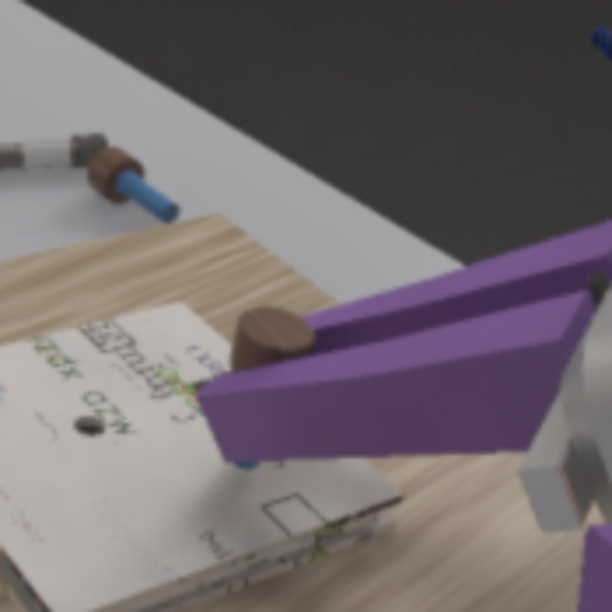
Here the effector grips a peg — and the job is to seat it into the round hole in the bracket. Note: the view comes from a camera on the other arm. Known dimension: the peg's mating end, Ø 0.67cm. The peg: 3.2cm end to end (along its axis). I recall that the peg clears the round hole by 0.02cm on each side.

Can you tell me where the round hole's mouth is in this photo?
(90,426)

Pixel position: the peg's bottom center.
(243,459)

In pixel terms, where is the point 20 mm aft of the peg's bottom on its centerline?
(263,379)

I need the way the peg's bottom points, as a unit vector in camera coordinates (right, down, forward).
[-0.14, 0.84, 0.52]

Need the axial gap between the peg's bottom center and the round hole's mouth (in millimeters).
2.3

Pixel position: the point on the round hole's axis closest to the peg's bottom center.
(91,416)

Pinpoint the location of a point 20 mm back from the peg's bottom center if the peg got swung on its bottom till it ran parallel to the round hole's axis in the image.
(258,377)

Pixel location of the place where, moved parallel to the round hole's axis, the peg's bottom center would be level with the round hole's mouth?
(242,468)

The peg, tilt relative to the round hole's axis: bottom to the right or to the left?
left

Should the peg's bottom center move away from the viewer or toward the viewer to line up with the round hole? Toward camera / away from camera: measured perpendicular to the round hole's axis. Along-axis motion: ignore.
away

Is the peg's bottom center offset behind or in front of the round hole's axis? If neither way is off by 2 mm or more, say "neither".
in front

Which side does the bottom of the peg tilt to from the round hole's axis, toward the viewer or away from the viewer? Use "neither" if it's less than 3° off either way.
neither

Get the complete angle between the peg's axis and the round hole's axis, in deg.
3
